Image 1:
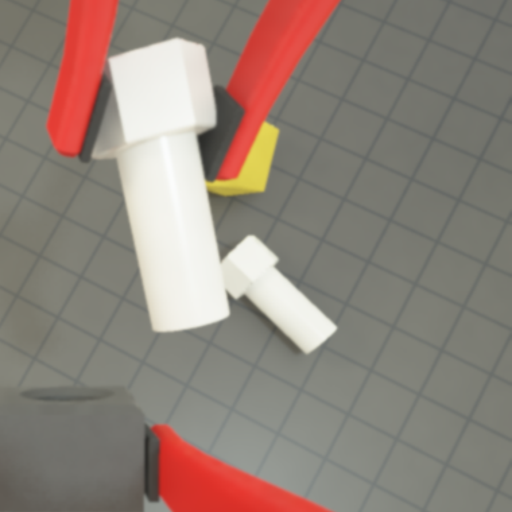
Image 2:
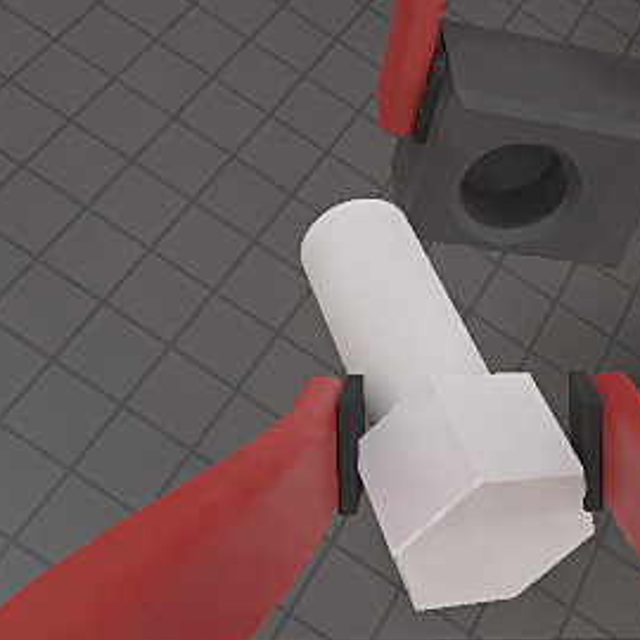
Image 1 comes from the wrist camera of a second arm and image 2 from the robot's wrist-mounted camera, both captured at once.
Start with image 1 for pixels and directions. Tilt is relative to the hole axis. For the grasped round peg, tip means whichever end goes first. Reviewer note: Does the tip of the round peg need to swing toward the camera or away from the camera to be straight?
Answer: The tip needs to swing 6° toward the camera.
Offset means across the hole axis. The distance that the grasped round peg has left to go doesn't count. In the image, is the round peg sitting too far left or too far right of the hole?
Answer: Right
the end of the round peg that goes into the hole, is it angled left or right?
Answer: right
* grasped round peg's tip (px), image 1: (190, 321)
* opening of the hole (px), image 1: (67, 393)
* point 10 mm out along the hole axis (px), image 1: (66, 354)
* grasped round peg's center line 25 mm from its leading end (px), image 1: (170, 222)
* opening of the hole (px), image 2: (516, 194)
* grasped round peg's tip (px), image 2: (355, 244)
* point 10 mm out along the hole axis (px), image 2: (525, 230)
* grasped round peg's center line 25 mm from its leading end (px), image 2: (404, 346)
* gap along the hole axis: 17.9 mm
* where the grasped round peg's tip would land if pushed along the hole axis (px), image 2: (349, 177)
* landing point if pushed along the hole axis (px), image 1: (189, 391)
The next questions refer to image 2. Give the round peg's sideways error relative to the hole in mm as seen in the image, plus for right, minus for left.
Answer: -29.2 mm
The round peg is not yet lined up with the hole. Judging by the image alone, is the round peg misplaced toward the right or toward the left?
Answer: Toward the left
